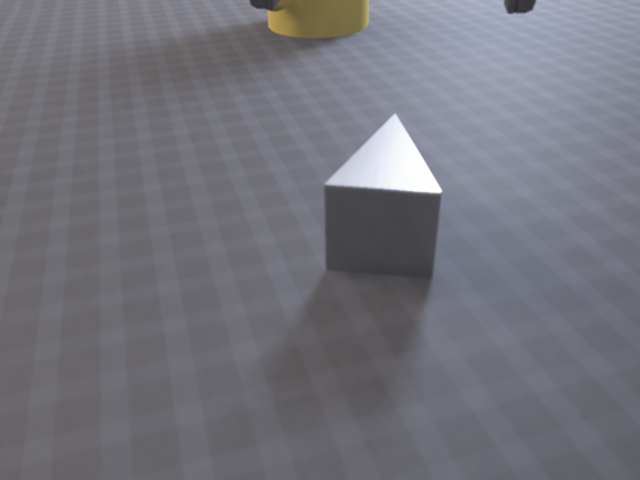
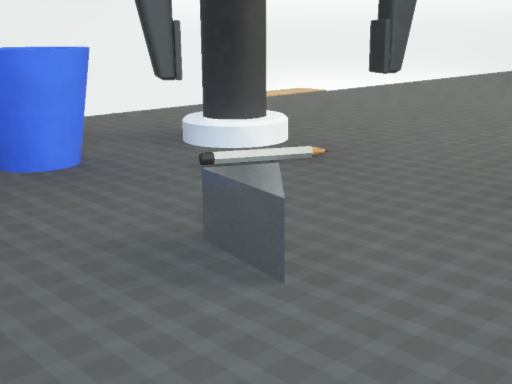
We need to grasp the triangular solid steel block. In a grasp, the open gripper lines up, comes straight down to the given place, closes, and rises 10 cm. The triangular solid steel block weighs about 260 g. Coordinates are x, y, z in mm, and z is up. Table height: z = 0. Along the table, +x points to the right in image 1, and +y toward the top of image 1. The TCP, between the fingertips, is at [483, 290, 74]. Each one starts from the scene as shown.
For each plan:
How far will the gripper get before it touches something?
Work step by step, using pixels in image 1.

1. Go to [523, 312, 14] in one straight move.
Path of the gripper's tip: [388, 7] to [476, 146]
Height above the table: 74 mm to 14 mm
Nothing is in the way.
Answer: All the way

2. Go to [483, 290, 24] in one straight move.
Path of the gripper's tip: [388, 7] to [382, 147]
Height above the table: 74 mm to 24 mm
Nothing is in the way.
Answer: All the way
